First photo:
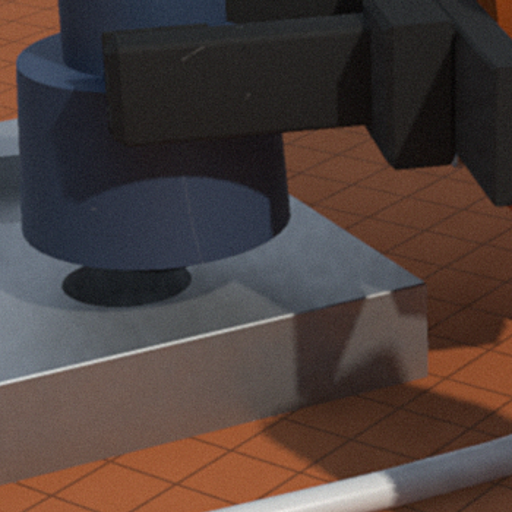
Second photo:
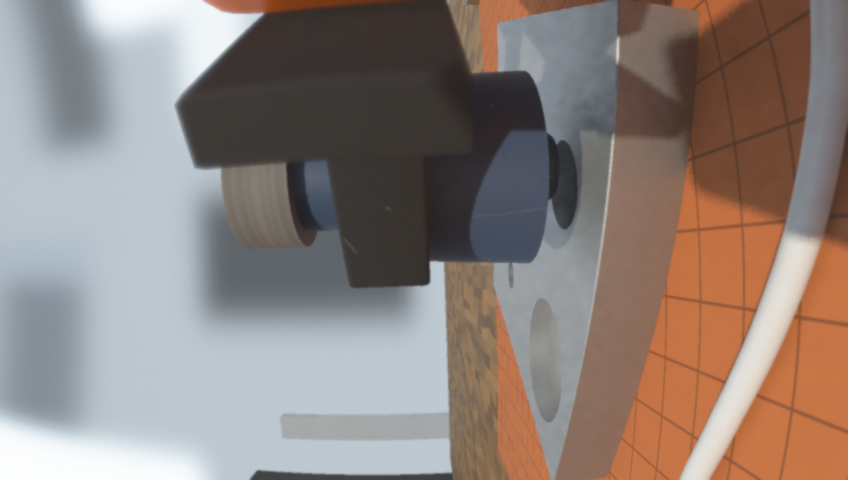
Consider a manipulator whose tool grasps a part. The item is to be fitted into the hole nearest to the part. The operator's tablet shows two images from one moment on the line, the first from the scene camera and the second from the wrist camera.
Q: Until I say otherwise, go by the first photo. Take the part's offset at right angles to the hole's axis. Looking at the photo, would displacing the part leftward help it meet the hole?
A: Yes
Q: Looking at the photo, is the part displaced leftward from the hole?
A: No
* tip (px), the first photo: [158, 256]
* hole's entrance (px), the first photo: [126, 281]
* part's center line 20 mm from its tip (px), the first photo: [150, 137]
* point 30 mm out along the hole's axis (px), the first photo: [114, 103]
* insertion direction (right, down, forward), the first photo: [0.04, 0.89, 0.45]
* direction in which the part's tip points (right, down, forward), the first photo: [0.05, 0.89, 0.44]
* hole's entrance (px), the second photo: [562, 184]
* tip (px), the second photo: [550, 166]
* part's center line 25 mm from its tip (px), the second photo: [439, 168]
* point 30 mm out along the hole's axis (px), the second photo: [435, 187]
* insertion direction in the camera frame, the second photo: [1.00, -0.04, 0.01]
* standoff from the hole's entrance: 4.0 mm
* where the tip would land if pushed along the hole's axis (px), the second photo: [567, 166]
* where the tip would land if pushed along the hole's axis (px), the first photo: [160, 279]
